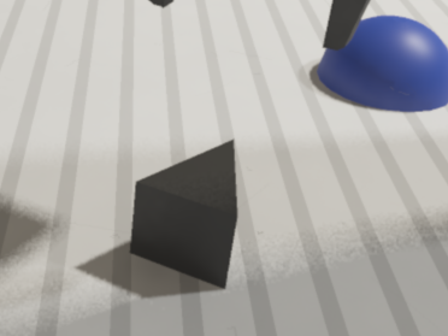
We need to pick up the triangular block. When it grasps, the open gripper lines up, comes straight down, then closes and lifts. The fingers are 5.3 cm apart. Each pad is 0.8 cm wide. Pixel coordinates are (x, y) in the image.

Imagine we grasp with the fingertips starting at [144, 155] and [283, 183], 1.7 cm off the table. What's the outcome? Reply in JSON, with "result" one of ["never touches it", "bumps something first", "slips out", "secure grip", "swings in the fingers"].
{"result": "secure grip"}
